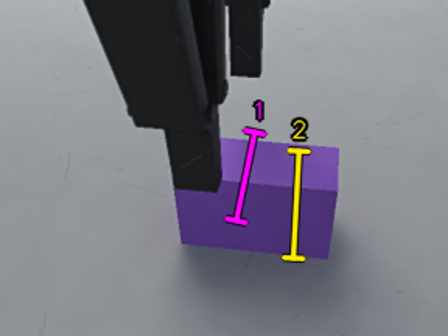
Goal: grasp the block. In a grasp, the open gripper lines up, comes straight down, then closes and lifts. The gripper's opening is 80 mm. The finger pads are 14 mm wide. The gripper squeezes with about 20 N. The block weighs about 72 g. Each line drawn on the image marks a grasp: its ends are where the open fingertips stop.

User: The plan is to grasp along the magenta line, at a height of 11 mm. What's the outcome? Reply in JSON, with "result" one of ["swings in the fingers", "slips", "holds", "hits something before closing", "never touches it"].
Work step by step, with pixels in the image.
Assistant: Open fingertips: (236, 220) and (254, 132)
Way in: a finger hits the block at (251, 173).
Answer: {"result": "hits something before closing"}
